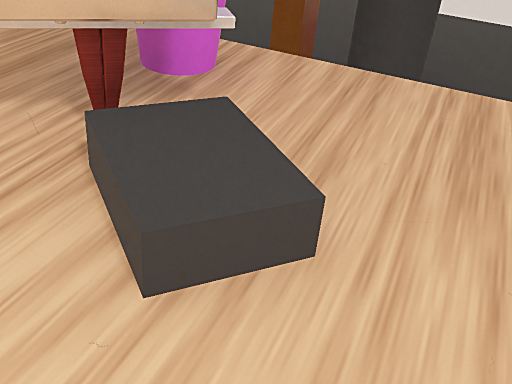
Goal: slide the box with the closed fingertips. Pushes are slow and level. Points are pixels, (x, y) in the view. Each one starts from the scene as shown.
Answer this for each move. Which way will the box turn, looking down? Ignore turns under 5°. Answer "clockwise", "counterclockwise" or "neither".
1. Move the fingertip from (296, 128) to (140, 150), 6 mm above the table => counterclockwise
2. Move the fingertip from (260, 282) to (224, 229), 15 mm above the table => neither
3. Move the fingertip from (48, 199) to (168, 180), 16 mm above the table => neither
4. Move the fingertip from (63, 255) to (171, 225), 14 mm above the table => counterclockwise
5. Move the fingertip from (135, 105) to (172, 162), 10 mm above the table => neither
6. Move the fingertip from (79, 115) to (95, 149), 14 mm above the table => counterclockwise
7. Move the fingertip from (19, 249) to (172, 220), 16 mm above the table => counterclockwise
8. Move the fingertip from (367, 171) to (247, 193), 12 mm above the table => clockwise
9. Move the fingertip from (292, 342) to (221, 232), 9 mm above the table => neither
